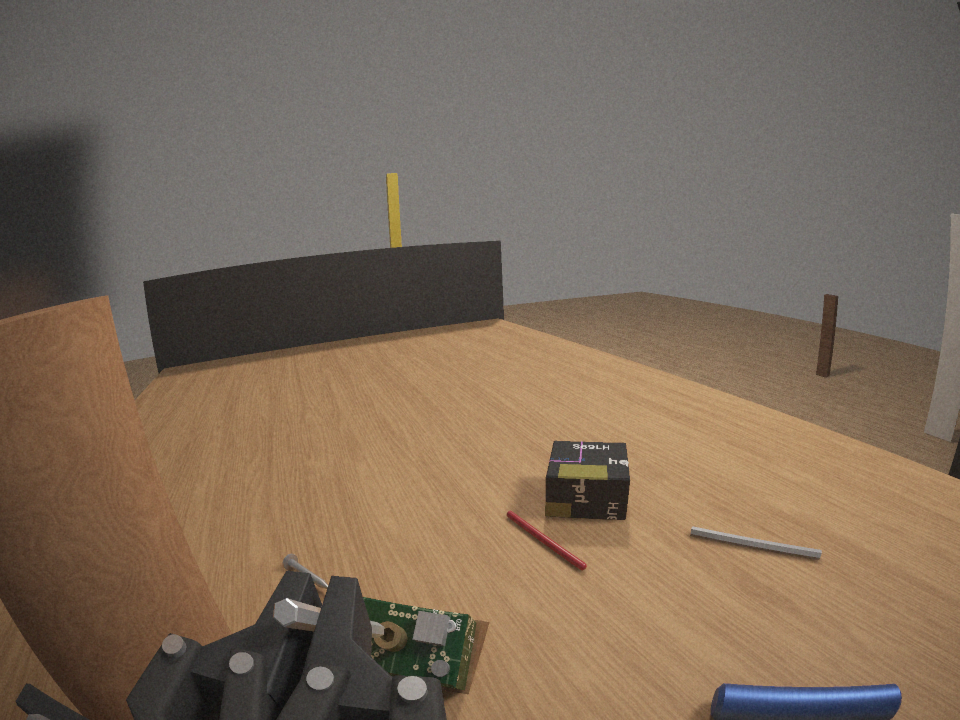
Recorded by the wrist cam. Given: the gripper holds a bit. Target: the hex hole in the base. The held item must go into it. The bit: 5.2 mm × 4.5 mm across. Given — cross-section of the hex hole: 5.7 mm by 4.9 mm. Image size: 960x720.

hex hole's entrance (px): [387, 635]
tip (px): [377, 630]
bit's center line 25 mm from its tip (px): [357, 626]
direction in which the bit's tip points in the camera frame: [0.01, 0.58, 0.82]
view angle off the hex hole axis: 22°
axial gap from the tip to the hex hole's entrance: 9.3 mm
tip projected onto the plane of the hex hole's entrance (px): [387, 635]
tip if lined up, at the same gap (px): [377, 629]

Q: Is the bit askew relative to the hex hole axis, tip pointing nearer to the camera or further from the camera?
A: further

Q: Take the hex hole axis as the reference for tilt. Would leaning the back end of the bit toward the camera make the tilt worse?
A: Yes

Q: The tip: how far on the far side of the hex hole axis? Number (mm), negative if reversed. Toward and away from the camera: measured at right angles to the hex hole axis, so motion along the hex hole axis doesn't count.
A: 0.0

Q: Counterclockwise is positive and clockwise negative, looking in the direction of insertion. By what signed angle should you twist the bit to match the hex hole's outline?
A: -8°

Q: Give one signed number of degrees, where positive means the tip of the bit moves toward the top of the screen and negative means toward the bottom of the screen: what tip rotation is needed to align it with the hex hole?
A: -4

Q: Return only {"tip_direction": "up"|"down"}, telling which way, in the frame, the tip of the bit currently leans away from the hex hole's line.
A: {"tip_direction": "up"}
